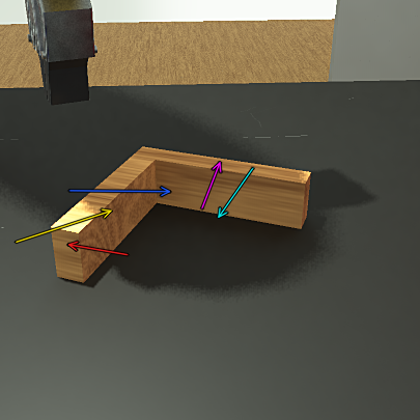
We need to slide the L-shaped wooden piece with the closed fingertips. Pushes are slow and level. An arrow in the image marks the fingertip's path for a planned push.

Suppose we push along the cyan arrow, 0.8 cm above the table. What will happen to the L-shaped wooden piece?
It slides, and turns clockwise by about 30° (seen from above).
